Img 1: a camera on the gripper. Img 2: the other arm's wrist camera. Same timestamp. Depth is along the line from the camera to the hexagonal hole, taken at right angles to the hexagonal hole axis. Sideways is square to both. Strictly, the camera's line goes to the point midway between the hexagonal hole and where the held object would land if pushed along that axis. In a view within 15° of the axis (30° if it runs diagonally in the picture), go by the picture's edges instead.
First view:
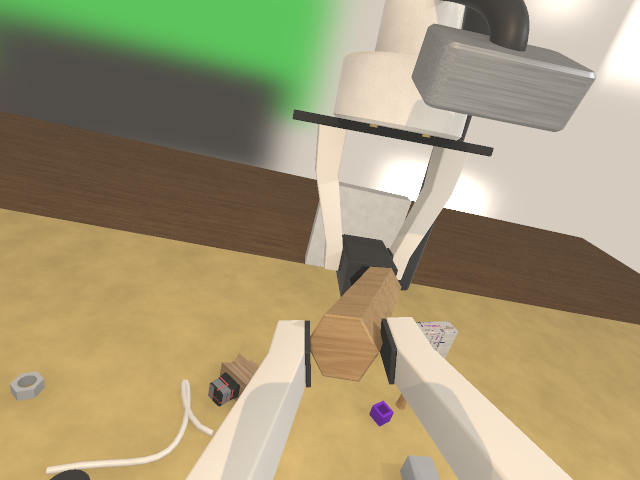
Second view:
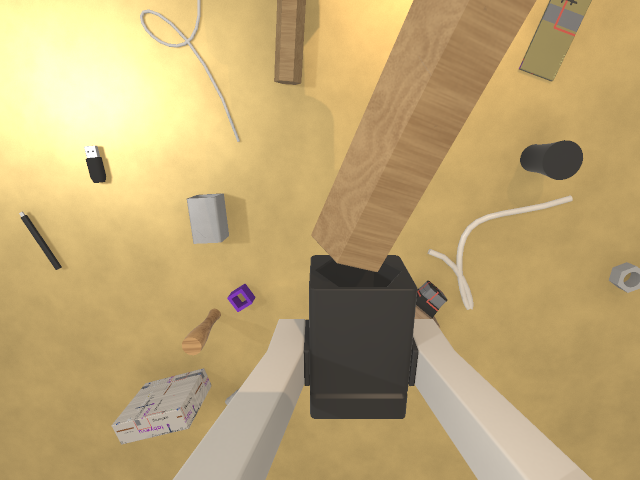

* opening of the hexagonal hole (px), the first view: (369, 284)
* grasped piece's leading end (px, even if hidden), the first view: (380, 284)
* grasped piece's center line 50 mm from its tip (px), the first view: (368, 304)
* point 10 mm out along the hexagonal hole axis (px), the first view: (371, 291)
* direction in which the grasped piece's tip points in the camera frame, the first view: [0.28, -0.08, 0.96]
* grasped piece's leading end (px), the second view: (349, 246)
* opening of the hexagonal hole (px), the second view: (359, 270)
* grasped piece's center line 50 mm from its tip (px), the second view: (429, 88)
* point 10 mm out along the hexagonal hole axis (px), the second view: (360, 242)
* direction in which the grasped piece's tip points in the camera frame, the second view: [-0.36, 0.79, 0.50]
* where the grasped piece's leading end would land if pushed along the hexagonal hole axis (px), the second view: (348, 277)
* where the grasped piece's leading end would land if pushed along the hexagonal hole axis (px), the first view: (377, 277)

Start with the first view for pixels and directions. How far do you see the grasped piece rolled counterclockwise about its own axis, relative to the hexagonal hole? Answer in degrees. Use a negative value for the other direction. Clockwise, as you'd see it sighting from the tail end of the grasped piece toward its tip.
+10.9

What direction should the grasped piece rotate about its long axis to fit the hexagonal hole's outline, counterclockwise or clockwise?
clockwise

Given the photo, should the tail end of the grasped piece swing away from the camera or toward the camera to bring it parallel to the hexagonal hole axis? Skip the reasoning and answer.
away

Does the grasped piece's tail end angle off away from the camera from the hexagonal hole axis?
no

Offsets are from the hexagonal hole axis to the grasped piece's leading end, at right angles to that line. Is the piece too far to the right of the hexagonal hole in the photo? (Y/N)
Y

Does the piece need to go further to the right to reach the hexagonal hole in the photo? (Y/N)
N

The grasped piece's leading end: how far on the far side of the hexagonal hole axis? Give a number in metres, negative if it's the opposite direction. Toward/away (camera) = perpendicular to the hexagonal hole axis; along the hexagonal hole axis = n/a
-0.0033

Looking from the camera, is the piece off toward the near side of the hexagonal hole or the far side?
Near side
